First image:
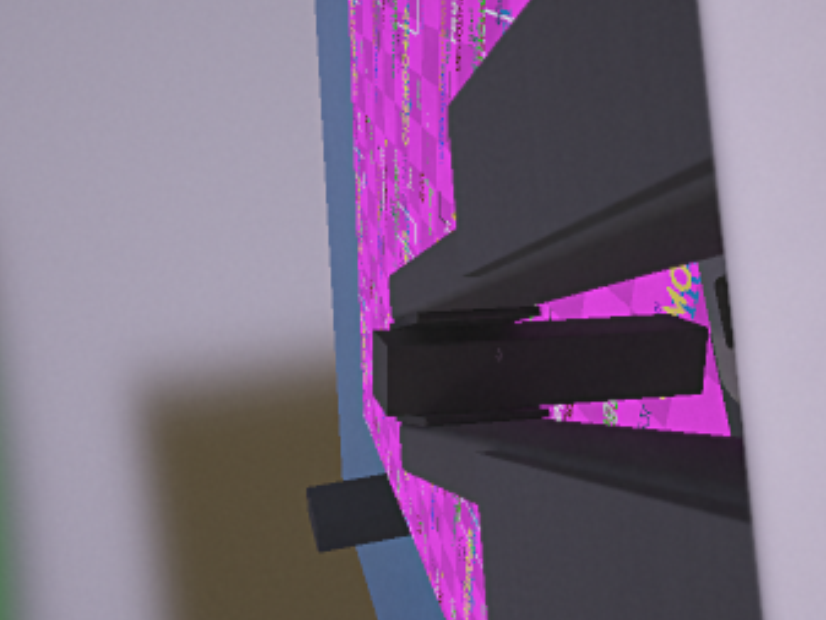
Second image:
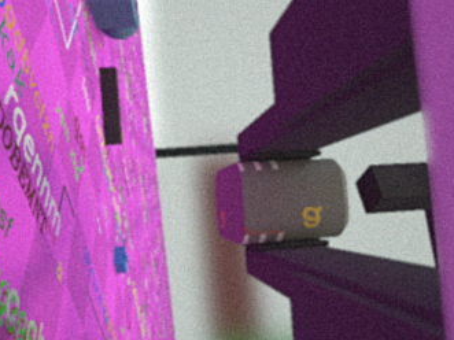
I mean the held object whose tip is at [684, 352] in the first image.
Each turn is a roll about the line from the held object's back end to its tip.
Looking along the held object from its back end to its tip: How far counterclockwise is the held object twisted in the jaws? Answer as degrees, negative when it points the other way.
-18
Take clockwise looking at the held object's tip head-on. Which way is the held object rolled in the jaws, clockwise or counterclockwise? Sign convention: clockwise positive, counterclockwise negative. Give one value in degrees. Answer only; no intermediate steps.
-18
